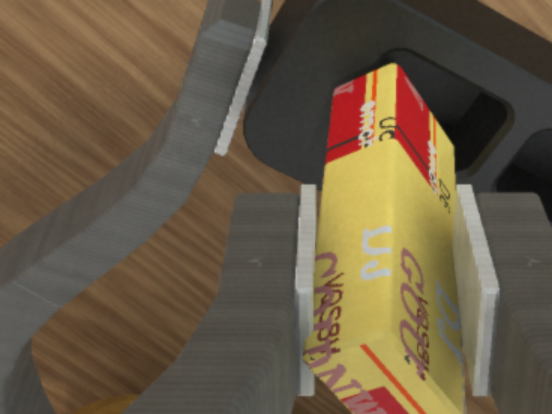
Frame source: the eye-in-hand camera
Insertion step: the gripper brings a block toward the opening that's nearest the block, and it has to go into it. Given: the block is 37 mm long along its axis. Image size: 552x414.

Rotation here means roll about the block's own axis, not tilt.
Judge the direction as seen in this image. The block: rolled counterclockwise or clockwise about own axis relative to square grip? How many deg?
Counterclockwise, 31°
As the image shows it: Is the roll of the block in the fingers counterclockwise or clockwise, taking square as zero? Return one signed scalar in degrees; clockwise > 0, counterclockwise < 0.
-31
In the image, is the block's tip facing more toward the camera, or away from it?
Away
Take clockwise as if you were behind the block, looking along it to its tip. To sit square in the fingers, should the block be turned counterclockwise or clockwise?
Clockwise
